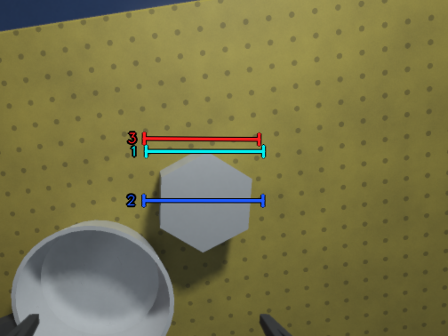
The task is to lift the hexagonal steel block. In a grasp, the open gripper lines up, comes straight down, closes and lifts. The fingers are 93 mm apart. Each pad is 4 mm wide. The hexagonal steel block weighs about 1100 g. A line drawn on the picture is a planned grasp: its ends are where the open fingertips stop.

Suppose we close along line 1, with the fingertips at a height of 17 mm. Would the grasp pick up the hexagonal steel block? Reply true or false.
false
